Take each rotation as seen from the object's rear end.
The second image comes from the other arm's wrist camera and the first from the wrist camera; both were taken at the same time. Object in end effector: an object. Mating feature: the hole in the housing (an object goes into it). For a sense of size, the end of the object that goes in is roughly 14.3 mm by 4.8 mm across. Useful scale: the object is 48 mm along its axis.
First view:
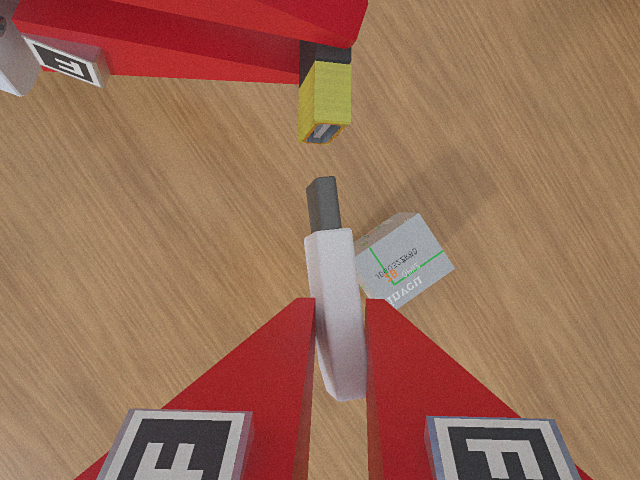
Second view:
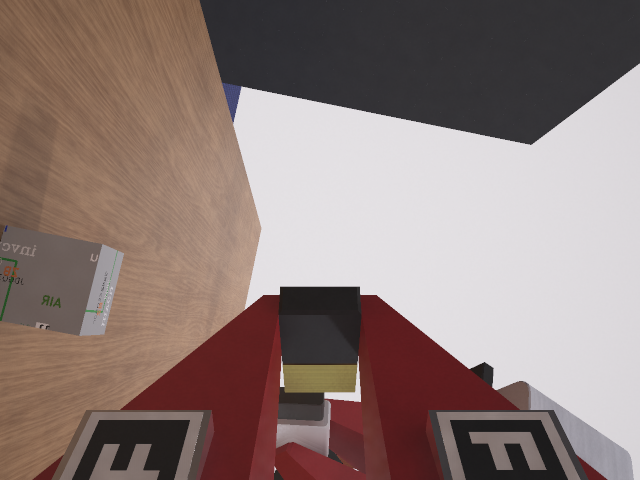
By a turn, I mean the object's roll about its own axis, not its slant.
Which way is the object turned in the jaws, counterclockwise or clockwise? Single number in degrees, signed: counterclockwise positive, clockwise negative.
-12.7
